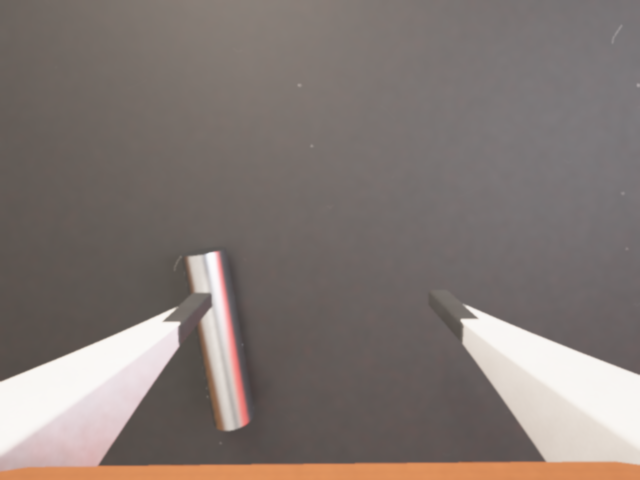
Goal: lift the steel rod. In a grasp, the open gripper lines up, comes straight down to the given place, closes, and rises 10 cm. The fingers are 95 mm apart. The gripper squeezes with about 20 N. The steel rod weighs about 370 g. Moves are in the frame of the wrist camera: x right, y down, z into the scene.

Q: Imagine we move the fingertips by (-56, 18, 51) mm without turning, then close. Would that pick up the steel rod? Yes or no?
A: Yes

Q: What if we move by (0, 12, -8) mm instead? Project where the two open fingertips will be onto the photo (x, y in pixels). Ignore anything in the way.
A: (206, 330) and (433, 328)

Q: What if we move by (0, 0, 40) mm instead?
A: (233, 288) and (407, 286)

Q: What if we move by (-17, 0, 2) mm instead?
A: (175, 299) and (388, 297)

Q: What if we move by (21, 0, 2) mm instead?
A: (260, 299) and (473, 297)

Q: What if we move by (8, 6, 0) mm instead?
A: (231, 314) and (447, 312)

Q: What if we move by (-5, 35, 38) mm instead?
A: (224, 353) and (399, 352)

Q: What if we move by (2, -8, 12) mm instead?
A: (223, 277) and (425, 276)
